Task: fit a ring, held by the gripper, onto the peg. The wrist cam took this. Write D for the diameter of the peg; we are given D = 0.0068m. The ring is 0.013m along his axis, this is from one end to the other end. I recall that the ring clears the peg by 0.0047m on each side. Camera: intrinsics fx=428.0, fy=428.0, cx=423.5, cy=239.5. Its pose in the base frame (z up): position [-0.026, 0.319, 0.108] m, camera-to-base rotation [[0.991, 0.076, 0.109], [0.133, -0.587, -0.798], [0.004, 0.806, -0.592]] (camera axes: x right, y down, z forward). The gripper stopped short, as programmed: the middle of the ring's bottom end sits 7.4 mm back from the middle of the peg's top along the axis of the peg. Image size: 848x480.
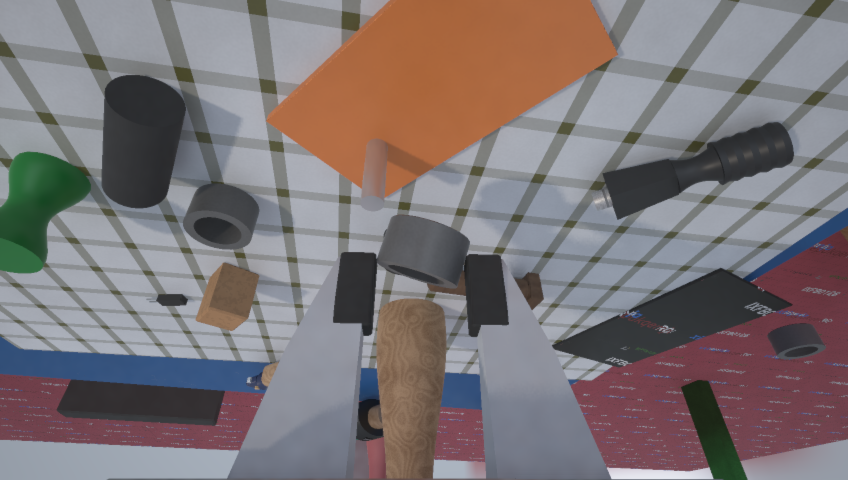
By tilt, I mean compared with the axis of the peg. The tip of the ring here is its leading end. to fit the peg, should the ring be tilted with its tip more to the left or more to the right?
left

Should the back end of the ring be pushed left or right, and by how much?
Right, 16°

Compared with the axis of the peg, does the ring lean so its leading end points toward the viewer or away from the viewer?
Toward

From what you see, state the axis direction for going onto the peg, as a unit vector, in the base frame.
[0.00, 0.00, -1.00]

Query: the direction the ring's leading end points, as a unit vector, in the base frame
[0.25, 0.42, -0.87]

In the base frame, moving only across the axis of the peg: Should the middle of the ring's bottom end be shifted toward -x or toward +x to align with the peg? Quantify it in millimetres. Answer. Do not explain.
17 mm -x

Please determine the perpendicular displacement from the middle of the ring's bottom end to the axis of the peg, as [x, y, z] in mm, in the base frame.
[-16.8, 0.9, 0.0]

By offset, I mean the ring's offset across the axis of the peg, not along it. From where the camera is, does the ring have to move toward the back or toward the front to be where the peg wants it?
front

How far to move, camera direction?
2 mm toward the camera.

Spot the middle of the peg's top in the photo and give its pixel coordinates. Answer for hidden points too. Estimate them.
(372, 203)

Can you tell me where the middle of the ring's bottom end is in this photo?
(430, 230)

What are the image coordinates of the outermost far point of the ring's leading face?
(432, 240)

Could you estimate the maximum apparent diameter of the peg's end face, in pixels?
24

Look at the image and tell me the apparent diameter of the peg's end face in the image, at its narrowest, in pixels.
15

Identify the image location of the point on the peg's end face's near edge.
(371, 195)

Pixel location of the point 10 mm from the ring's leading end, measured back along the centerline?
(419, 264)

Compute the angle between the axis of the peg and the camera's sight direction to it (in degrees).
49

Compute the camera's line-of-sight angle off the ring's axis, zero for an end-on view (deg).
76

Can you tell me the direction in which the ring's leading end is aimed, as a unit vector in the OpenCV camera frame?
[0.30, -0.93, 0.21]

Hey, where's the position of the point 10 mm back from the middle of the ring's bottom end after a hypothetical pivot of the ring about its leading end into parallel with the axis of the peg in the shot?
(430, 260)

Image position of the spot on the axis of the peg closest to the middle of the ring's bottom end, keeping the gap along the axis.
(370, 224)

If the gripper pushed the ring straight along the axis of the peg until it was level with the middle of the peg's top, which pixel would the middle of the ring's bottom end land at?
(430, 210)
